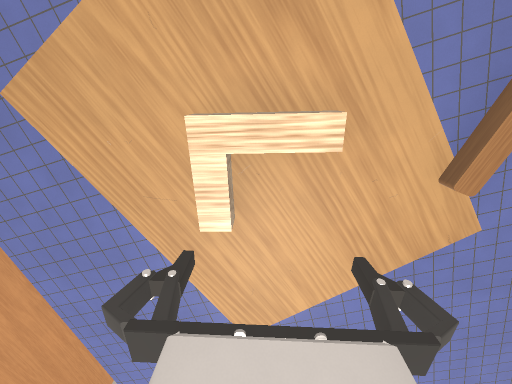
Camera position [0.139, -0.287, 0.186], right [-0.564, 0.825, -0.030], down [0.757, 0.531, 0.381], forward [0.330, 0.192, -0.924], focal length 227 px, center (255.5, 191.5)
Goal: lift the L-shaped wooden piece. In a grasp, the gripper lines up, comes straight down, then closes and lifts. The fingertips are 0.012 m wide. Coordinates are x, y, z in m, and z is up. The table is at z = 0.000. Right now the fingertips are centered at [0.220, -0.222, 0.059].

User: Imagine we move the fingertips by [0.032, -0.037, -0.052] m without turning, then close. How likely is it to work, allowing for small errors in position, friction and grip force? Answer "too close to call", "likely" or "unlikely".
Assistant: too close to call

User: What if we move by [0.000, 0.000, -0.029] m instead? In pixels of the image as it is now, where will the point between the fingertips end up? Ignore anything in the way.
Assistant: [271, 236]

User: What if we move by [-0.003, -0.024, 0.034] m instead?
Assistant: [243, 278]
